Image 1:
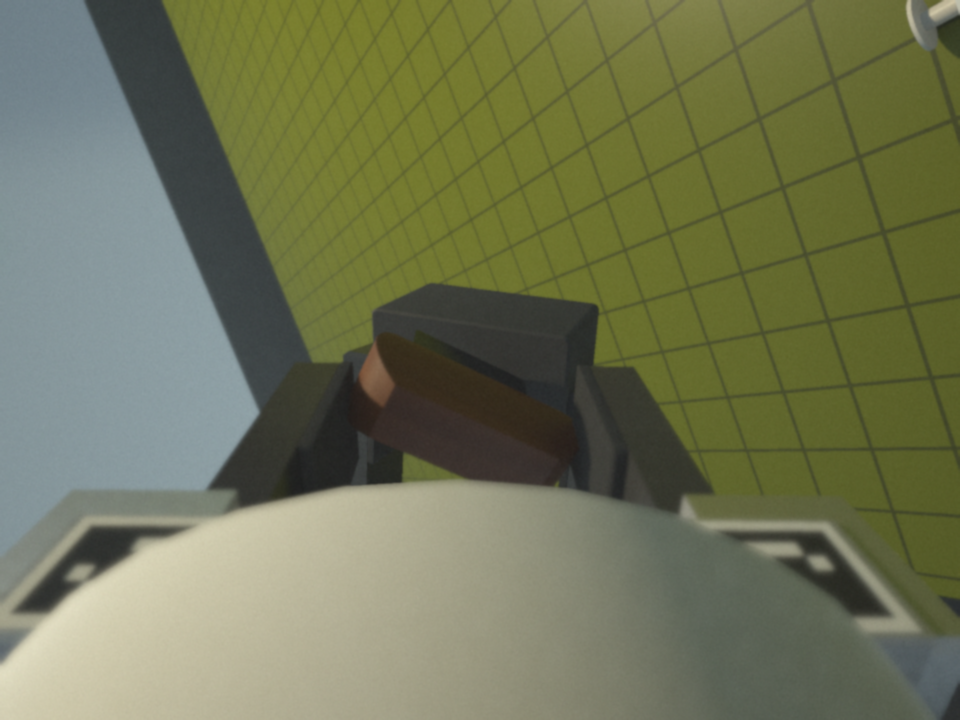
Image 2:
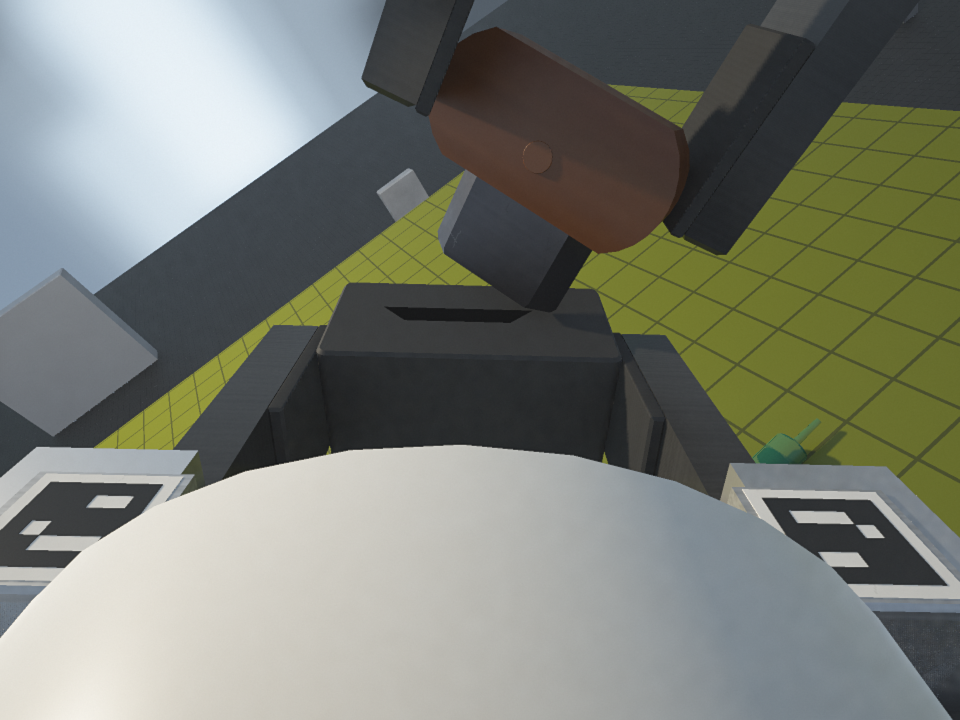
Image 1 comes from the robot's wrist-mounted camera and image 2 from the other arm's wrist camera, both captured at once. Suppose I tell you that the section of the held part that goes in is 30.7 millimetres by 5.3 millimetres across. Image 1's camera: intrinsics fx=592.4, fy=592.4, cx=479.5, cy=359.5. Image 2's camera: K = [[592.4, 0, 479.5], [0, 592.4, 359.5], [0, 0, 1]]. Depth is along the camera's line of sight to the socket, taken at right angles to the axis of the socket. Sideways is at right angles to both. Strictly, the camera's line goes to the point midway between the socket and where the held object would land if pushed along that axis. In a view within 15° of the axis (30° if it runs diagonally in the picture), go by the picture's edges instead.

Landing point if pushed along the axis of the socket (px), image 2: [487, 302]
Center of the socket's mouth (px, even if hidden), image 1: [454, 372]

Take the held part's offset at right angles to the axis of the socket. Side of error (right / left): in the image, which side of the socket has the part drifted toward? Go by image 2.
Right

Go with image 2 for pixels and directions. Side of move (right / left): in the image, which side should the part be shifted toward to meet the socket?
Left

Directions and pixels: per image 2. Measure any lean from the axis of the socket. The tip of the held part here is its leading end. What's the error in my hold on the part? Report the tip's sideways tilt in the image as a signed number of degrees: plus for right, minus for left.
-23°

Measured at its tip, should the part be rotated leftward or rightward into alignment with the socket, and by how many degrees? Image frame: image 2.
Rightward, 23°

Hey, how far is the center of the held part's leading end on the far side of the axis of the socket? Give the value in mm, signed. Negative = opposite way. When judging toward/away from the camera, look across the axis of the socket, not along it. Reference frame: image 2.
5.8
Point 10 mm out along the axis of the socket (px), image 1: [438, 385]

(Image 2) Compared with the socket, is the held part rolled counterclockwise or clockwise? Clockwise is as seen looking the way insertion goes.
Clockwise

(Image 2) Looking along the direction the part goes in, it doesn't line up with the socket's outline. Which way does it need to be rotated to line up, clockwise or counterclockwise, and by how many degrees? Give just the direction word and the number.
counterclockwise 26
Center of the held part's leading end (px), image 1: [466, 362]
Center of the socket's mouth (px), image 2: [457, 314]
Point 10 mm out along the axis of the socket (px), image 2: [458, 270]
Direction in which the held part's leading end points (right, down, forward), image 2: [-0.42, 0.75, 0.52]
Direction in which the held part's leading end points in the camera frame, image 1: [-0.01, -0.39, 0.92]
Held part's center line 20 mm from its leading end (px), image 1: [465, 397]

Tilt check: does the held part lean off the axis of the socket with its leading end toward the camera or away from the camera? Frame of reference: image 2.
Away

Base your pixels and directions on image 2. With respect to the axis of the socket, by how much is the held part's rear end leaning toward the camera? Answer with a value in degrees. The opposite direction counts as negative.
2
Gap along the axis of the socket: 5.9 mm
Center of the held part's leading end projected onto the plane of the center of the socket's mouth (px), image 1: [475, 355]
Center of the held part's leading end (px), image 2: [488, 277]
